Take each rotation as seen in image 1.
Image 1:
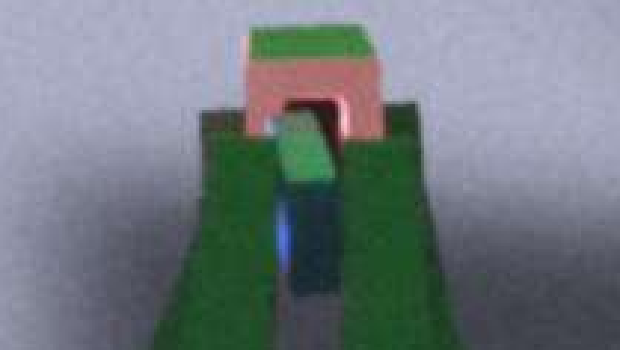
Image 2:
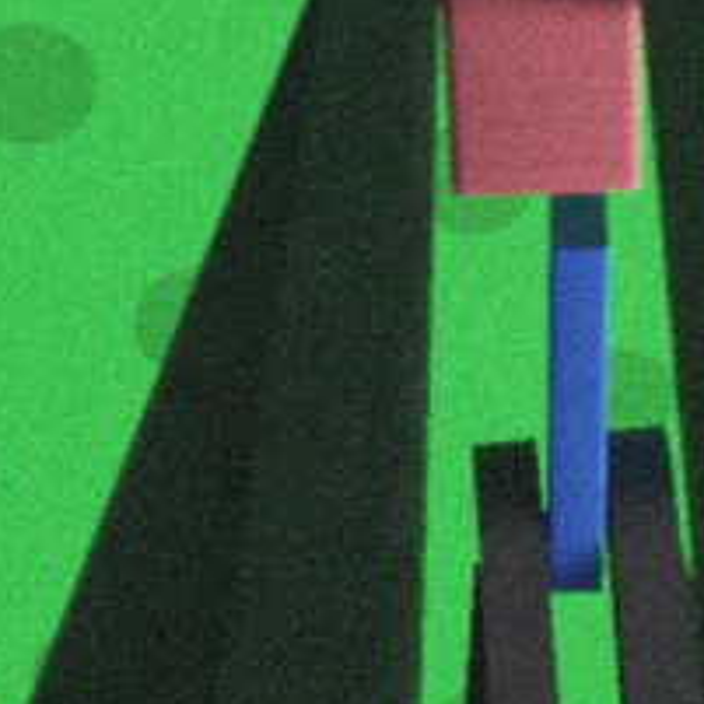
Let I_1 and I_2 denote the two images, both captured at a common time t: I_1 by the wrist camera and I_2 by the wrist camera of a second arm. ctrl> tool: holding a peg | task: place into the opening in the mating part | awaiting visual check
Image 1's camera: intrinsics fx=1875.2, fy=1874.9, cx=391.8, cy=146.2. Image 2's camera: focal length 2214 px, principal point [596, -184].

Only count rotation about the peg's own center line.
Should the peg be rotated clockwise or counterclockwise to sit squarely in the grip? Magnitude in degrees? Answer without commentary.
Clockwise, 4°

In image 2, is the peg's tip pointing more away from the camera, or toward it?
Toward
